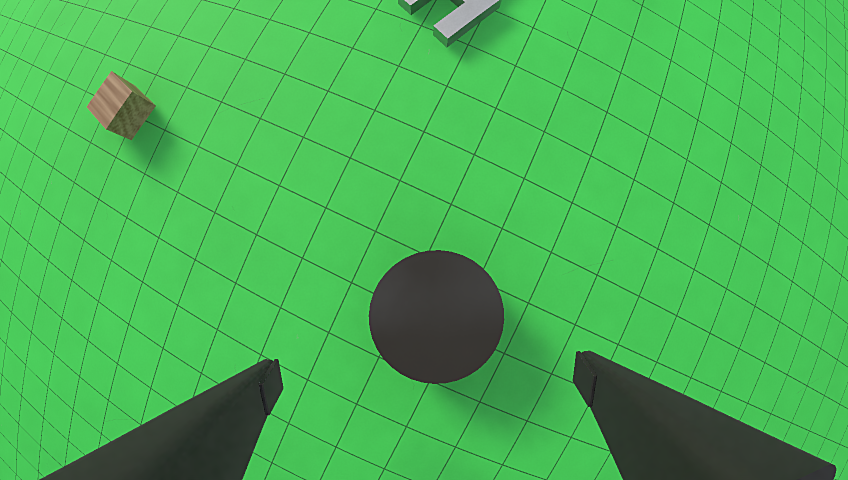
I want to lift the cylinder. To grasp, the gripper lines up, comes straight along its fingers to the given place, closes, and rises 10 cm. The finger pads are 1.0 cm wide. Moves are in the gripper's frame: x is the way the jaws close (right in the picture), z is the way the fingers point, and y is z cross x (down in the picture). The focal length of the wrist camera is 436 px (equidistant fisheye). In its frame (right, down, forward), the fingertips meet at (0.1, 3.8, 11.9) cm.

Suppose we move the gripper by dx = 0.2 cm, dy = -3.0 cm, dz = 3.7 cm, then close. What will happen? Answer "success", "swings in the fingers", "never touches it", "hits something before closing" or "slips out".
slips out

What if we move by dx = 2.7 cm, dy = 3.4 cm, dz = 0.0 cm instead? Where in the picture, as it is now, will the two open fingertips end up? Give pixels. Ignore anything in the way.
(379, 464) and (633, 442)
